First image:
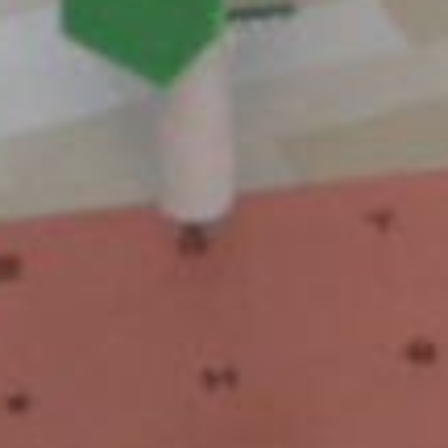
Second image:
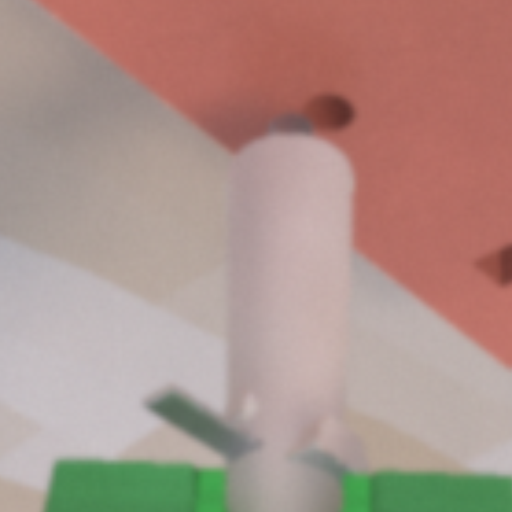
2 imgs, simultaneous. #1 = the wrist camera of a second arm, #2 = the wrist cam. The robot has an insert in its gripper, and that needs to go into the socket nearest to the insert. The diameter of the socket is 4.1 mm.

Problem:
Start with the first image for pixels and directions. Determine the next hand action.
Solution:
Swing the insert's rear end 3° away from the camera, pivoting on its tip. Move the insert 3 mm toward the camera. Then push it straight in.
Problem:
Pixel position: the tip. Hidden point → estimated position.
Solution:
(195, 225)
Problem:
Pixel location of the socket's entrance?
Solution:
(192, 244)
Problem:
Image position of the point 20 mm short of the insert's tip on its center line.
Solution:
(192, 102)
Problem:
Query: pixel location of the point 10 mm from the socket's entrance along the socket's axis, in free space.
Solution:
(190, 182)
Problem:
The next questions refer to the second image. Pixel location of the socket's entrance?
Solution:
(328, 113)
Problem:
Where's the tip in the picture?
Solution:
(291, 128)
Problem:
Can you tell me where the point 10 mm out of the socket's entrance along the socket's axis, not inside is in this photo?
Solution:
(323, 216)
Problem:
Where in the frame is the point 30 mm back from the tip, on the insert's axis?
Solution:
(284, 454)
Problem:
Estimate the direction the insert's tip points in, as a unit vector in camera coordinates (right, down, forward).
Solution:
[0.01, -0.87, 0.50]
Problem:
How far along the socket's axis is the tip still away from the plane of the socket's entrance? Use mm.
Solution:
0 mm
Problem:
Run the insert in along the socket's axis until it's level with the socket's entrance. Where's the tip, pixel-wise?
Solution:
(291, 125)
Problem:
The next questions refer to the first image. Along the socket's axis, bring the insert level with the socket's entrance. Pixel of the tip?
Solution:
(195, 227)
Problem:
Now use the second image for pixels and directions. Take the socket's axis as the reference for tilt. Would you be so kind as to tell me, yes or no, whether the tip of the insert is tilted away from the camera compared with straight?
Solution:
Yes
